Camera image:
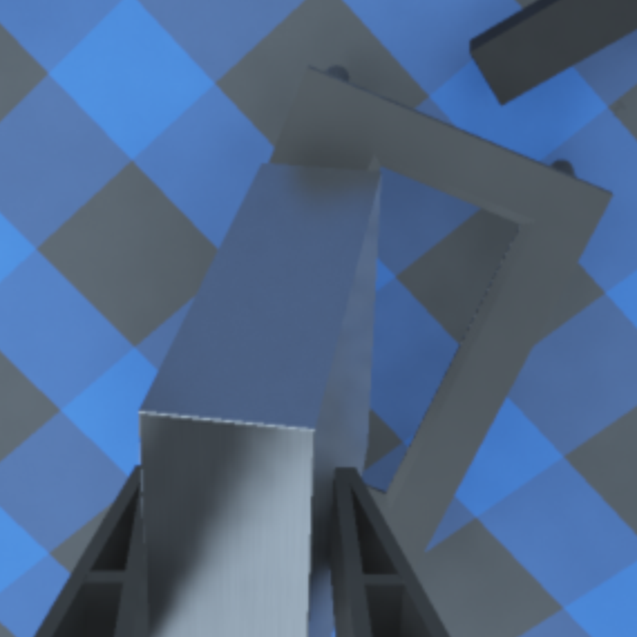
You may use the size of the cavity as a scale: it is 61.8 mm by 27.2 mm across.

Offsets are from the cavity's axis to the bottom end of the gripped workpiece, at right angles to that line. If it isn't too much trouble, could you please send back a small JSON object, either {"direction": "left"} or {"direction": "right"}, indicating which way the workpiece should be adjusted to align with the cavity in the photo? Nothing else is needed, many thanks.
{"direction": "right"}
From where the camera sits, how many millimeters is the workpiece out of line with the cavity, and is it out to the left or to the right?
12.9 mm, to the left
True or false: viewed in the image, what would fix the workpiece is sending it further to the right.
True
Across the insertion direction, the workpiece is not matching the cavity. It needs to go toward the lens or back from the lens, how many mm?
Back from the lens, 7.6 mm.
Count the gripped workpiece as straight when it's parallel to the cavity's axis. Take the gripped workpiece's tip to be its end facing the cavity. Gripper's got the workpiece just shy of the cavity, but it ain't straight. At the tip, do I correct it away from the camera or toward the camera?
Away
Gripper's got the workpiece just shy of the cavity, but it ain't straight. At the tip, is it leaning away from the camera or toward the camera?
Toward
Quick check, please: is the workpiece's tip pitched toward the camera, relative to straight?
Yes
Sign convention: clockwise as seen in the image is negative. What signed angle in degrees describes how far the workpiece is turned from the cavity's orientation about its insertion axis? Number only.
20
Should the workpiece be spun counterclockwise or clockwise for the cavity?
Clockwise
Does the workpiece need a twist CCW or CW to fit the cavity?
It needs a 20° twist CW.
